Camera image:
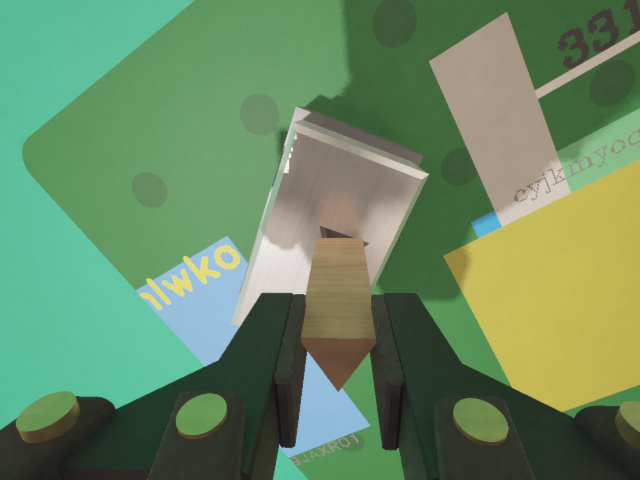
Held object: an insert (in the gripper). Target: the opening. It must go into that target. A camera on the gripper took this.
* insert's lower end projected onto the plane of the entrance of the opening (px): (339, 247)
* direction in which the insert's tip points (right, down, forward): [0.05, -0.36, 0.93]
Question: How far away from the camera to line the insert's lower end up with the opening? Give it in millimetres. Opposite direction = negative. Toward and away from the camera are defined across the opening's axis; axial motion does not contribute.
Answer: +0.1
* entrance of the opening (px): (339, 247)
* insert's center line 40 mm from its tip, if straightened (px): (340, 349)
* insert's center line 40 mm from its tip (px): (338, 348)
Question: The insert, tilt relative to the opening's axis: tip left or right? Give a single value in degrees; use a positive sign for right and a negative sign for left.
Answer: +1
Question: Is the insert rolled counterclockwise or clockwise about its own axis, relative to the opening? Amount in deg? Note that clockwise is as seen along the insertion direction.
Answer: counterclockwise, 21°
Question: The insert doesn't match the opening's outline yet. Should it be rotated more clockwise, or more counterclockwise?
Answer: It should be rotated more clockwise.
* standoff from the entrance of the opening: 1.7 mm
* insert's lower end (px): (339, 250)
